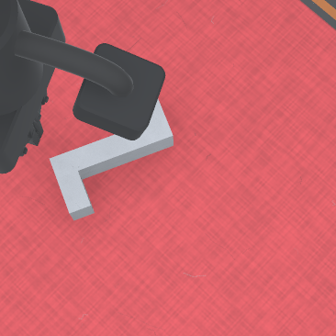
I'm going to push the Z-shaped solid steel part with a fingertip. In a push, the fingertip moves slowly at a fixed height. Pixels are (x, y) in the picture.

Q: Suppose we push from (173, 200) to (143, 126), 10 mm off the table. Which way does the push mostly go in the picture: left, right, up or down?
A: up

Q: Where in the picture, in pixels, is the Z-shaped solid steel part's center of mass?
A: (112, 151)

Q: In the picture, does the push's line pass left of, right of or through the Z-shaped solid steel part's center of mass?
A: Right of it

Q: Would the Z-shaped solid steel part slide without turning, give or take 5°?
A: No.
